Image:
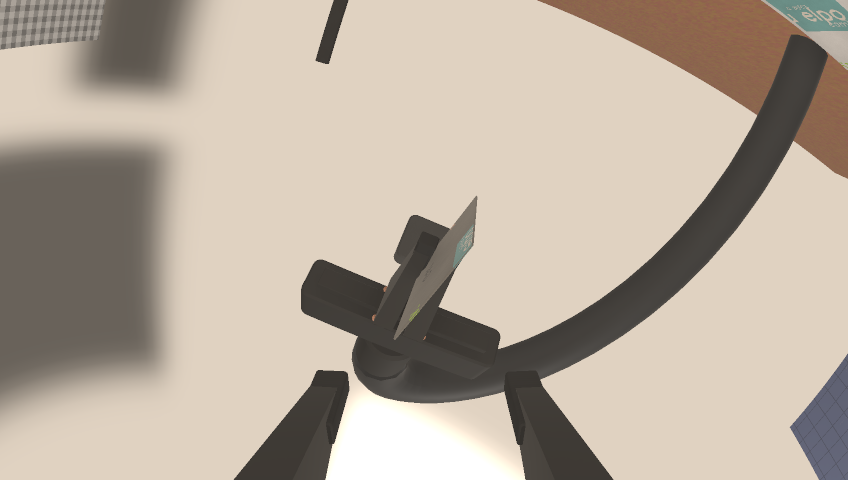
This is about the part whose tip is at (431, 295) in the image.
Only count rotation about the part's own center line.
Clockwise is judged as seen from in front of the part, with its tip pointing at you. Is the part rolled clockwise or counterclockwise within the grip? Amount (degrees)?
Clockwise, 13.4 degrees
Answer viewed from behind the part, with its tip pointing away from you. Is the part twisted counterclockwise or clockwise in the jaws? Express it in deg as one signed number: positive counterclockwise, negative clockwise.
13.4
